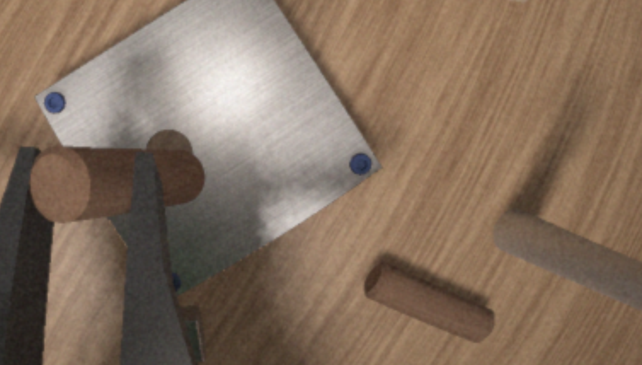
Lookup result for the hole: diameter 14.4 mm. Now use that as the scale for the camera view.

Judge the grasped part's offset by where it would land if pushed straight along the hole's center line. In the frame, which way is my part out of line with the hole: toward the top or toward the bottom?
bottom

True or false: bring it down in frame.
False

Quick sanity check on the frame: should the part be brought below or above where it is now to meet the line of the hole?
Above

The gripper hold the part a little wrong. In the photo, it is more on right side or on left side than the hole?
Right side

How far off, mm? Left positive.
-6 mm

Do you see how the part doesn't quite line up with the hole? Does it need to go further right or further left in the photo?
It needs to go further left.

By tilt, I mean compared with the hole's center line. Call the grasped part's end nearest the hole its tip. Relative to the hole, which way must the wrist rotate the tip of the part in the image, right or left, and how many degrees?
Left, 21 degrees

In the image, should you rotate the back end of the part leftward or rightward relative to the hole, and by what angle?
Rightward, 21°

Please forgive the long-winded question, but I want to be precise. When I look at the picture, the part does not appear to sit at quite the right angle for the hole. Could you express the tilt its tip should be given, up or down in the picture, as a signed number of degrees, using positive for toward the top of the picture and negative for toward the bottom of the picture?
+6°

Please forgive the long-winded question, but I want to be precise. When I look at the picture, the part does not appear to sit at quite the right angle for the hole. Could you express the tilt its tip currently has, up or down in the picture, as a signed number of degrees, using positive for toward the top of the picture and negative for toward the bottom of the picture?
-6°
